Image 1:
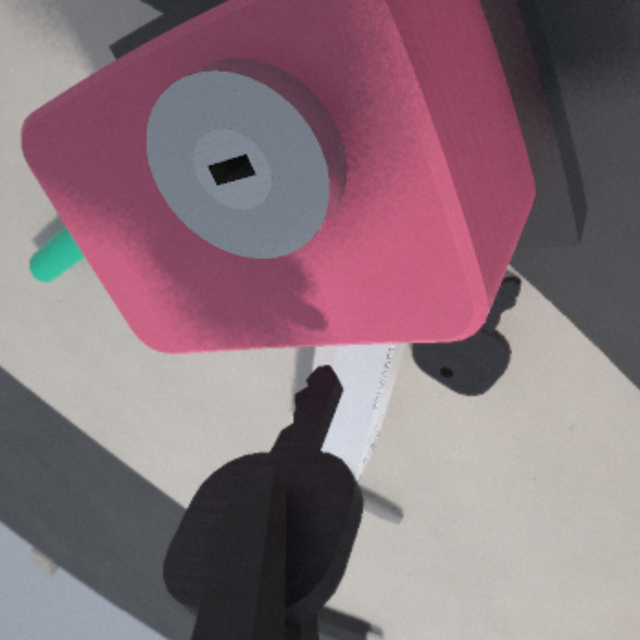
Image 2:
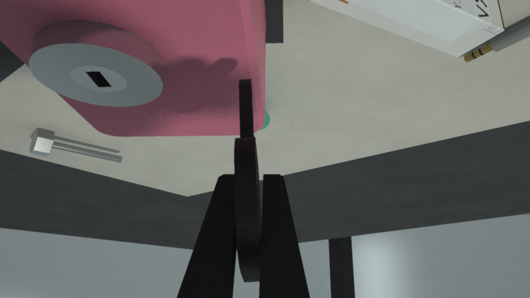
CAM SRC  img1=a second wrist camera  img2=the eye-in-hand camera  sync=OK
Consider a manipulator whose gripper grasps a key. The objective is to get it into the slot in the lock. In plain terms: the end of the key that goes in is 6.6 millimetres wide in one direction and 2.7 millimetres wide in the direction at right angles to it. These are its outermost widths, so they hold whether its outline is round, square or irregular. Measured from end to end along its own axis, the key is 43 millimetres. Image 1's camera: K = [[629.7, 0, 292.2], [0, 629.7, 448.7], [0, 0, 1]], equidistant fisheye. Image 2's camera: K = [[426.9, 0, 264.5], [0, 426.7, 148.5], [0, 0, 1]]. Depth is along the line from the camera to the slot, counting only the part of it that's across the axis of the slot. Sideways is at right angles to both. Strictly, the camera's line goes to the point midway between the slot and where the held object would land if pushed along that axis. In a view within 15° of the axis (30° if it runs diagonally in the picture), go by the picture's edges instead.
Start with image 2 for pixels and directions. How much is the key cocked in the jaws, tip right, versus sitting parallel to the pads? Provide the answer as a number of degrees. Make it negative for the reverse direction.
-4
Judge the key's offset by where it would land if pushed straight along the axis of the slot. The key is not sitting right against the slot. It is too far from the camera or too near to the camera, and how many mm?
Too near to the camera, by 11.5 mm.
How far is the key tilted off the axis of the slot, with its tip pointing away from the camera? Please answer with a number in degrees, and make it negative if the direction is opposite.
9
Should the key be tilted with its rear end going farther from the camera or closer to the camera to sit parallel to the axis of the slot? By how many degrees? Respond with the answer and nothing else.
farther, 9 degrees
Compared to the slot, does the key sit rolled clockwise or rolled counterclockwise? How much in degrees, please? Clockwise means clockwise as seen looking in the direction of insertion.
clockwise, 1 degree
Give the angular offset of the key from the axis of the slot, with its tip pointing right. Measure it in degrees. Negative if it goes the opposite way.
-1
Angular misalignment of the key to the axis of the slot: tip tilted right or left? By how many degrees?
left, 1 degree
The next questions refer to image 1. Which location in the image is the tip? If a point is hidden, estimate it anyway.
(327, 371)
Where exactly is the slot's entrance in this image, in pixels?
(231, 170)
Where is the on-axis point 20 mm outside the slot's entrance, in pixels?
(143, 244)
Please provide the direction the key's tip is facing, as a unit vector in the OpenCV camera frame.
[0.31, -0.76, 0.57]
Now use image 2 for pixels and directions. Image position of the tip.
(245, 81)
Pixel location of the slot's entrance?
(99, 79)
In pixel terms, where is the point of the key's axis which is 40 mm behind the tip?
(251, 258)
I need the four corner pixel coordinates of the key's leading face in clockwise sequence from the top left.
(239, 79), (251, 78), (251, 84), (240, 84)
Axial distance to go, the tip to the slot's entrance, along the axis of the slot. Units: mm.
2.1 mm
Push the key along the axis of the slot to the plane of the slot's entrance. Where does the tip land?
(245, 73)
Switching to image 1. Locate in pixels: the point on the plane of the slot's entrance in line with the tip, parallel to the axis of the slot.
(332, 363)
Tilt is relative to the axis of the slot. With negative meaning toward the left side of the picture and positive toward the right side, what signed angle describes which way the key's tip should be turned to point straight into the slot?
+7°
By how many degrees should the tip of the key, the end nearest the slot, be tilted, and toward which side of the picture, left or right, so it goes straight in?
7° to the right
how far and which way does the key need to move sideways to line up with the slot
30.2 mm left
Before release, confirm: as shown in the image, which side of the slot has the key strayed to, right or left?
Right
